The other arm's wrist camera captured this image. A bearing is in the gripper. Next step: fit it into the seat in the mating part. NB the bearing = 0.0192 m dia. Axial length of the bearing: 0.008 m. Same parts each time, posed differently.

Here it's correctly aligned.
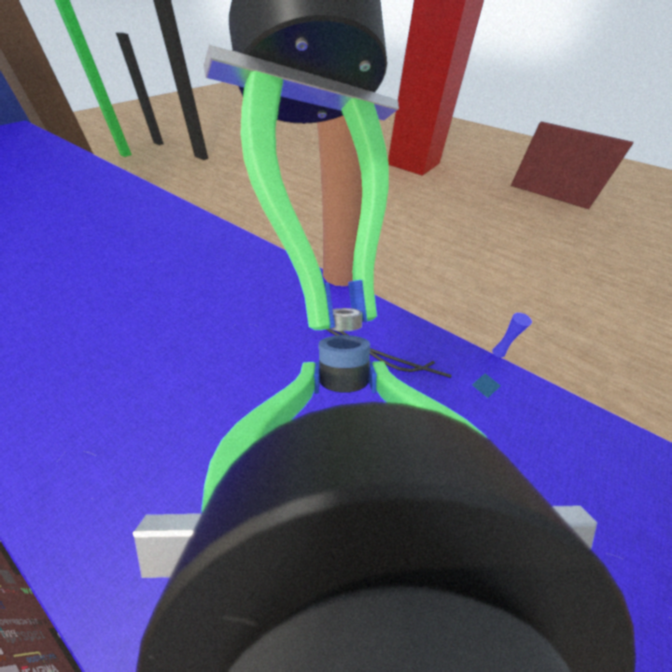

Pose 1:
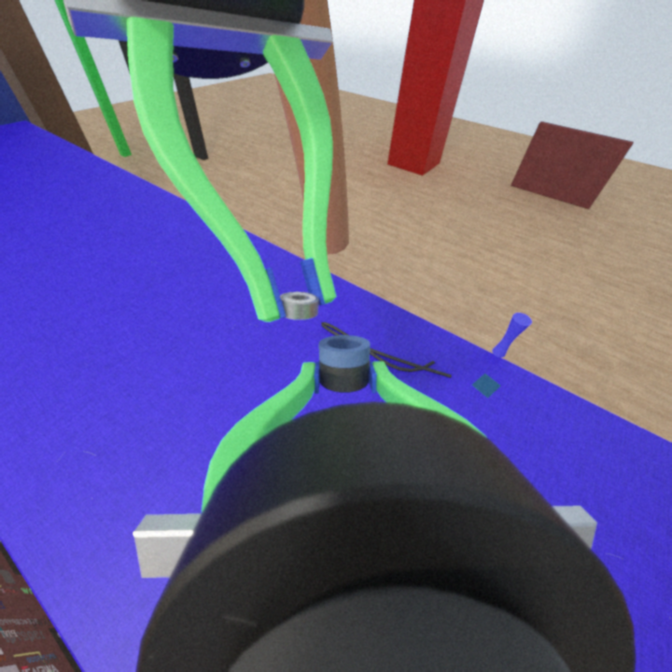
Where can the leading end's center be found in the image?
[298, 312]

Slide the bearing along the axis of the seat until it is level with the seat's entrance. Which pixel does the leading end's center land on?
[300, 353]

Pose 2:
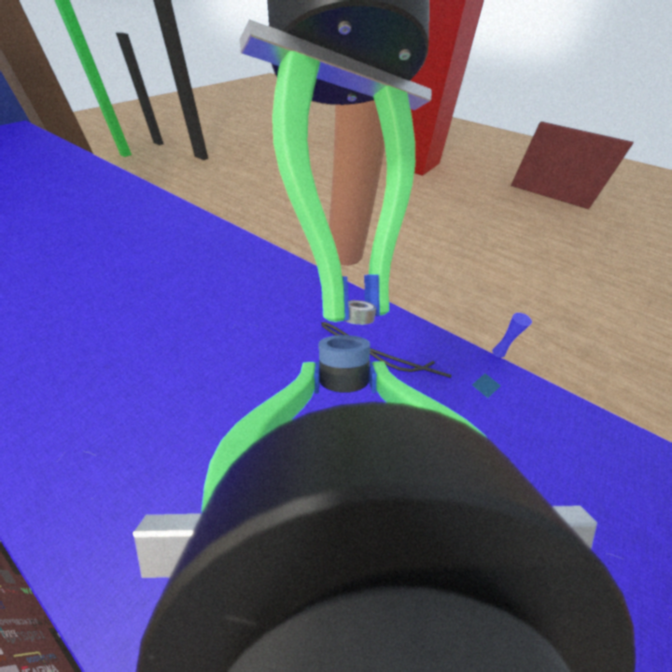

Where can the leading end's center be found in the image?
[357, 318]

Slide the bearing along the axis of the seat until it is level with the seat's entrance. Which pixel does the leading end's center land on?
[357, 339]

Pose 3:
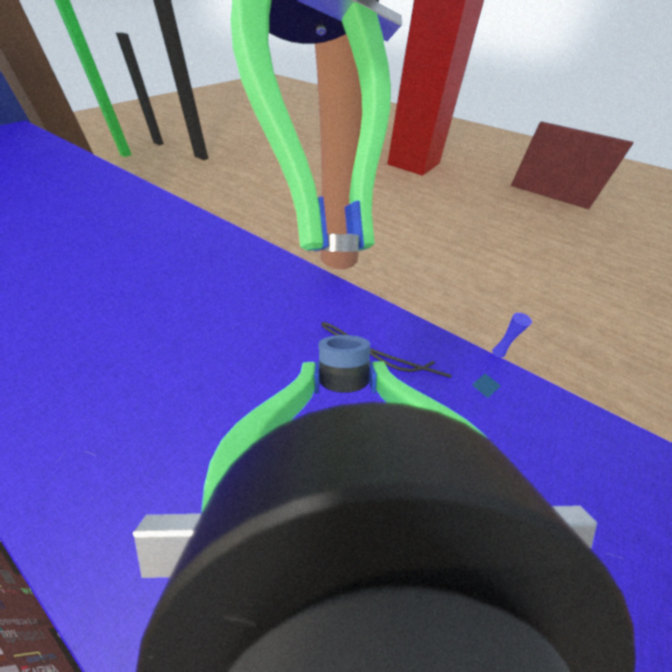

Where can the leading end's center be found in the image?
[339, 250]

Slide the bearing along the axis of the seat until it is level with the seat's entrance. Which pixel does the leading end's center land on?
[339, 344]
